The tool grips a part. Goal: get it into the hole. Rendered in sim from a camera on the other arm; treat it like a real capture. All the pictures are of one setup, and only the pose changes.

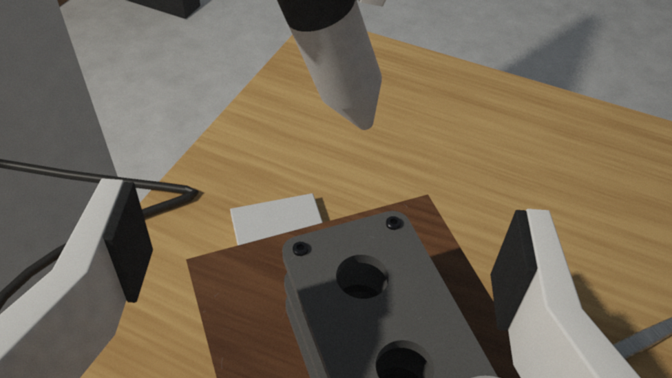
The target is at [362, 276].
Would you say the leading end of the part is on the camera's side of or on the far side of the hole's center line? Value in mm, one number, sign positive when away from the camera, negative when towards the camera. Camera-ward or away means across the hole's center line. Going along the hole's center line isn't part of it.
4.7
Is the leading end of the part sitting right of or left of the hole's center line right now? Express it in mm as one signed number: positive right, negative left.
-2.9
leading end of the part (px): [366, 124]
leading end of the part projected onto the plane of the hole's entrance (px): [353, 262]
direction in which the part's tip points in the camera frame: [0.31, 0.59, 0.74]

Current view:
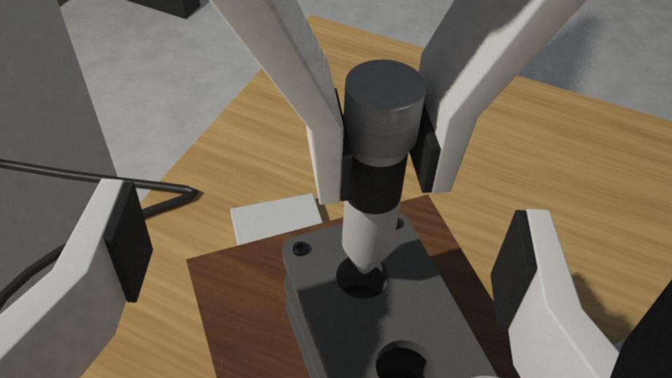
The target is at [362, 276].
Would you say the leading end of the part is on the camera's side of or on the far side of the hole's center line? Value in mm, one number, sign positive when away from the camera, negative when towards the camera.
0.2
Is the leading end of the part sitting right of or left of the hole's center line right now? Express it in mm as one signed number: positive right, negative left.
0.4
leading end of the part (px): [364, 268]
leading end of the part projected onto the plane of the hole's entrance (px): [363, 275]
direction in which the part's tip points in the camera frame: [-0.02, 0.66, 0.75]

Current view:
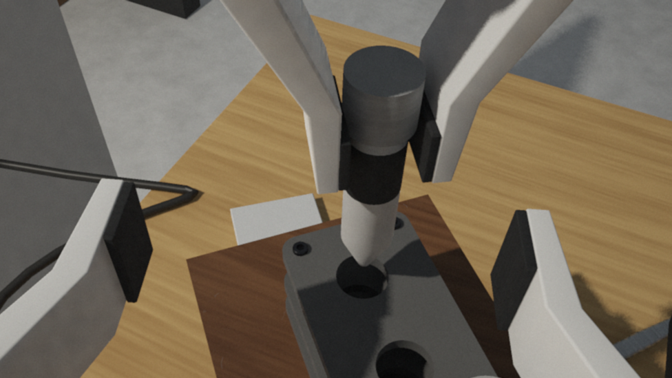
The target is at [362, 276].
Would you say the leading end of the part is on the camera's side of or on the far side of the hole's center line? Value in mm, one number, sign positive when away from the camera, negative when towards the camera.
0.0
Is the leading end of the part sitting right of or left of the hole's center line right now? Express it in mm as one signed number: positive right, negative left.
0.0
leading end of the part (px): [363, 261]
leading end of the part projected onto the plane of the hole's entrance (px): [362, 276]
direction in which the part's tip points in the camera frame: [-0.02, 0.65, 0.76]

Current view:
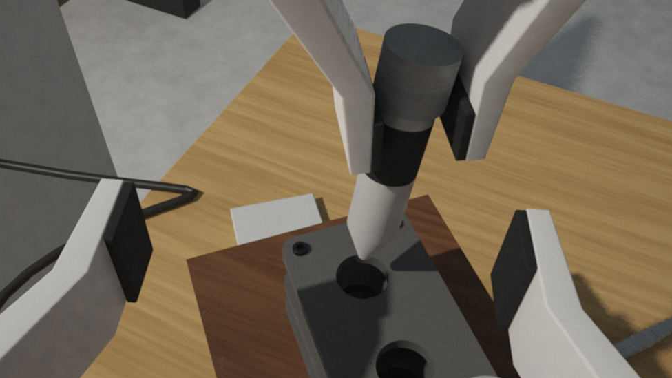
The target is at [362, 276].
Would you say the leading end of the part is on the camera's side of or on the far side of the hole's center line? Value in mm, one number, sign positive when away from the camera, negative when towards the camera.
0.0
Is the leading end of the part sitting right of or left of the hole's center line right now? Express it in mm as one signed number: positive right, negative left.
-0.1
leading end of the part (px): [364, 255]
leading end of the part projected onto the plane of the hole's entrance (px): [362, 276]
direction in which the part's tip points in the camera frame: [-0.14, 0.71, 0.69]

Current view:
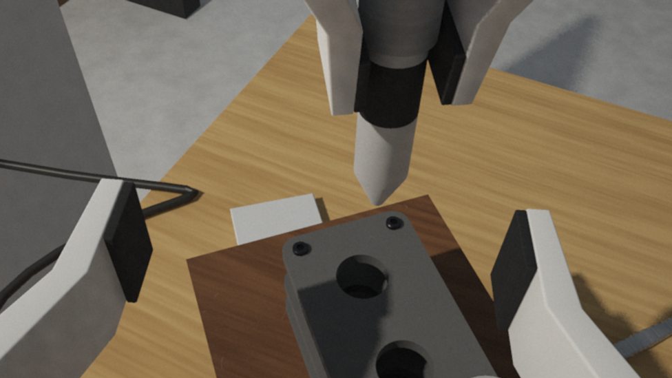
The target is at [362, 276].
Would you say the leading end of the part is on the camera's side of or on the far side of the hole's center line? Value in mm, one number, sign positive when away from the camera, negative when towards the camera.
8.1
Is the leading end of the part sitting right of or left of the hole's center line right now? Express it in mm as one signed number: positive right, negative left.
1.7
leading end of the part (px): [377, 200]
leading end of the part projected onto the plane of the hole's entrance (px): [370, 254]
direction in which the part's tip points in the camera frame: [-0.02, 0.65, 0.76]

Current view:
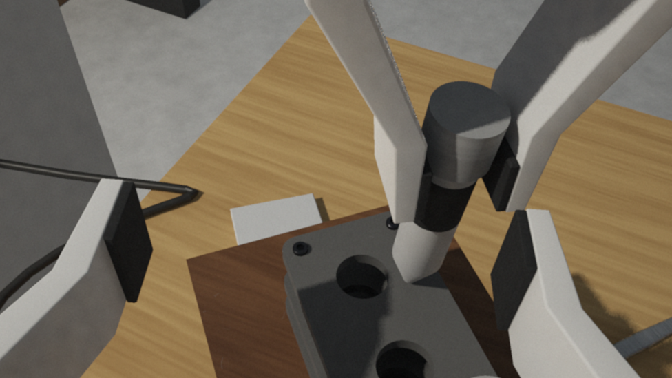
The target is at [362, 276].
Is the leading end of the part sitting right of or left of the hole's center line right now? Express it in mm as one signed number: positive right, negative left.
13.7
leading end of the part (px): [409, 277]
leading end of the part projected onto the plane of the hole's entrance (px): [408, 282]
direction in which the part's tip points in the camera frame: [-0.08, 0.61, 0.79]

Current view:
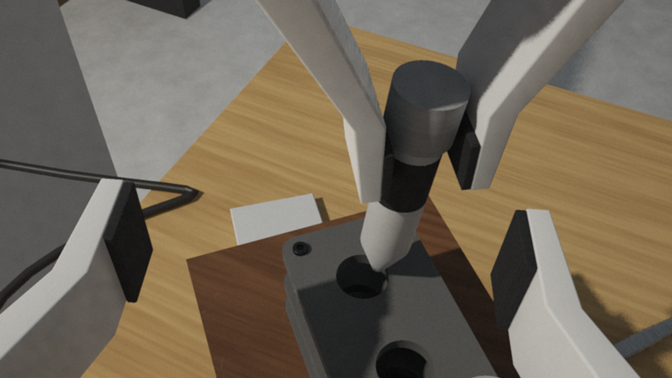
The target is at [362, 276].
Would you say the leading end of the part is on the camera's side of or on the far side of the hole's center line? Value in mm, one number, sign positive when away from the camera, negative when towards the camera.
2.2
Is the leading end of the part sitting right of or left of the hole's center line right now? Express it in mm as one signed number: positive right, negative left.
4.2
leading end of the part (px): [377, 267]
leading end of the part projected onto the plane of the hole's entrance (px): [377, 272]
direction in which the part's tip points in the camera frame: [-0.11, 0.66, 0.75]

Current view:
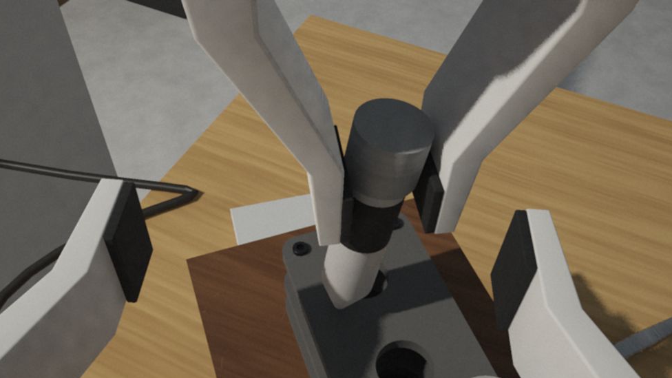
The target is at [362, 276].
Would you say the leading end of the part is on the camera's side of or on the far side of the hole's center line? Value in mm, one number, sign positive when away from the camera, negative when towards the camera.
-11.0
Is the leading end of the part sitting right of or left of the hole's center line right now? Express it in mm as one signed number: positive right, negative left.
-5.9
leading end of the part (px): [339, 303]
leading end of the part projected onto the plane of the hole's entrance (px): [339, 305]
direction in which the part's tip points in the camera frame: [-0.15, 0.66, 0.73]
